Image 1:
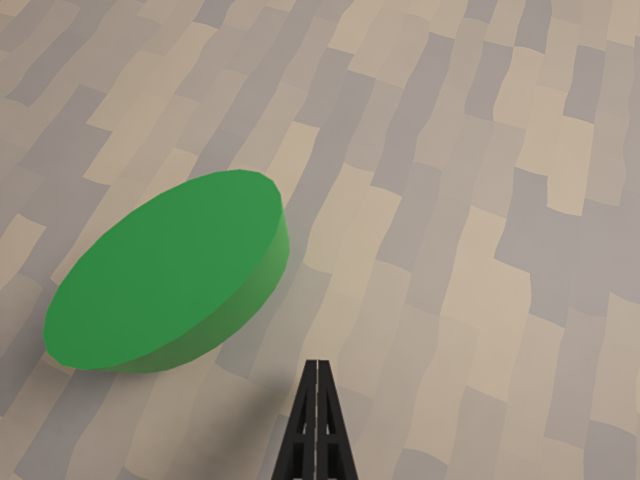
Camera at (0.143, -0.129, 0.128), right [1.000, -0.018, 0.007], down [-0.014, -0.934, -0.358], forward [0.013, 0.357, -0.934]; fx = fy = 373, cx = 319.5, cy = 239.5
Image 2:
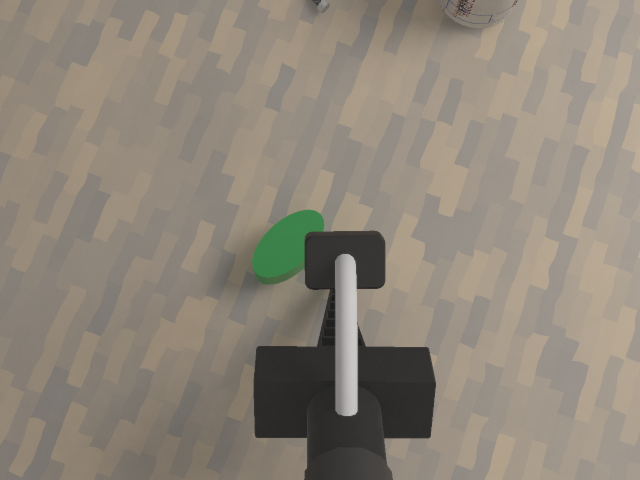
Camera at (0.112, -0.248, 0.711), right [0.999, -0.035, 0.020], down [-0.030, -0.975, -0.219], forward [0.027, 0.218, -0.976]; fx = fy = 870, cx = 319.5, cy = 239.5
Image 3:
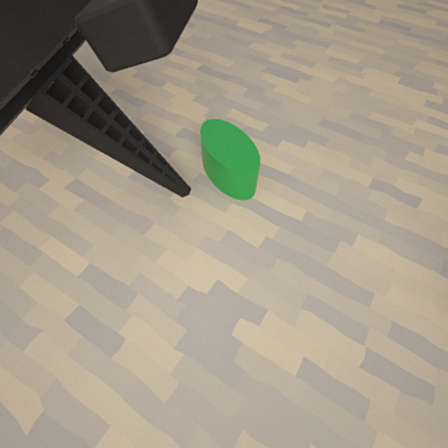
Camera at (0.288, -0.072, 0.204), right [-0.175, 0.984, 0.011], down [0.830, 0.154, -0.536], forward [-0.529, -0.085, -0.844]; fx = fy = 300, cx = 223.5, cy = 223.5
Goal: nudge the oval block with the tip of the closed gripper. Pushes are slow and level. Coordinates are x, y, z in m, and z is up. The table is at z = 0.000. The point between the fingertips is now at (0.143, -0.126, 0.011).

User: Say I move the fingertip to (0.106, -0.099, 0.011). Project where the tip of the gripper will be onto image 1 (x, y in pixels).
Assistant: (198, 285)

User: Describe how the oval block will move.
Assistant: It slides along with almost no turn.
